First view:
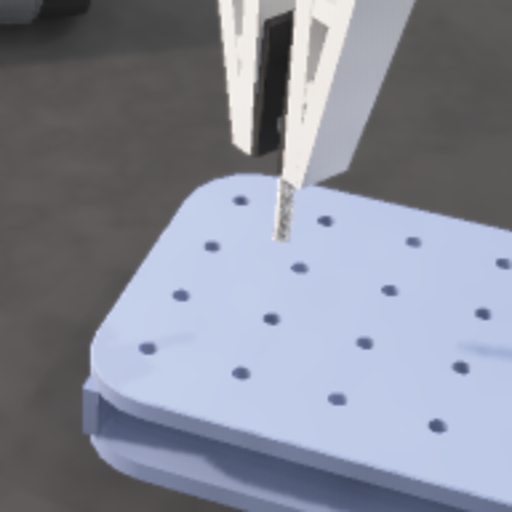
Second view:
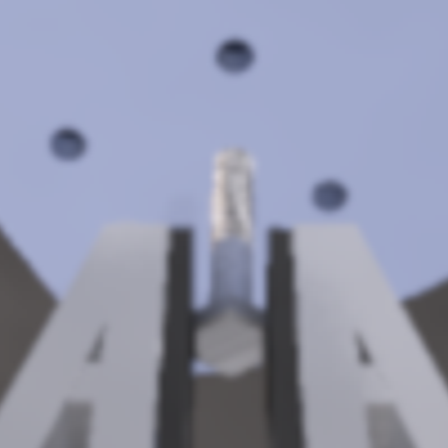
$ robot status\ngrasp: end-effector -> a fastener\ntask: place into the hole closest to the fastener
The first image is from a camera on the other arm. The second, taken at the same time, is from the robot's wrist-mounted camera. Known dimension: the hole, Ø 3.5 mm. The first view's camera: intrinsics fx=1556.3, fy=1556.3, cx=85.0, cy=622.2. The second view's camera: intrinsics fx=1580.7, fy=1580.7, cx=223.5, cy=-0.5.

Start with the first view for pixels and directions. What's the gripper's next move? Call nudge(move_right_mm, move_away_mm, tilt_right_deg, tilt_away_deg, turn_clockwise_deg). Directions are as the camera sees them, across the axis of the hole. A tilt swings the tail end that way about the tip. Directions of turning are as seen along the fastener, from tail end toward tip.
nudge(0.1, 0.1, 0, 0, 0)
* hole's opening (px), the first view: [272, 318]
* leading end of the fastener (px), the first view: [281, 238]
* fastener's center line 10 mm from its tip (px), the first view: [287, 187]
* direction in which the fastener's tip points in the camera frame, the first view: [0.00, 0.67, 0.74]
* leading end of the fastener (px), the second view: [234, 162]
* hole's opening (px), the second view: [235, 56]
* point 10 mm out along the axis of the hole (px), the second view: [234, 114]
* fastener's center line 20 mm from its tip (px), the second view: [230, 323]
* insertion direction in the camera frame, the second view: [0.01, -0.44, 0.90]
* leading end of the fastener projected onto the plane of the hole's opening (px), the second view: [235, 57]
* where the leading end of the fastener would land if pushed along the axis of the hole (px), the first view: [271, 319]
